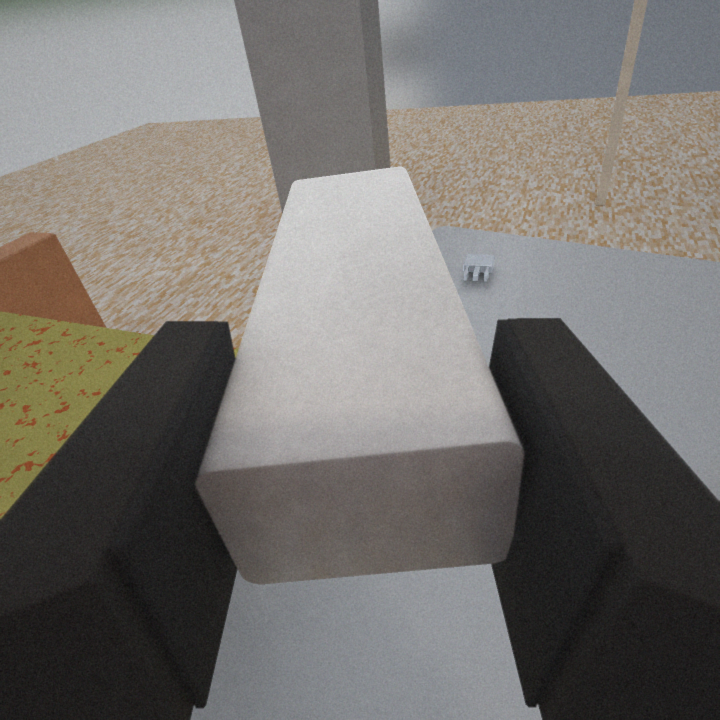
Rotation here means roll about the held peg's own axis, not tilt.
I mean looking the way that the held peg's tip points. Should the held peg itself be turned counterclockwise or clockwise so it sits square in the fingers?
clockwise
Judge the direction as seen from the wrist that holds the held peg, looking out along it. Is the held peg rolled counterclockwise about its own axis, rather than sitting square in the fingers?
yes
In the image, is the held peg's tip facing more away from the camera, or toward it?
away
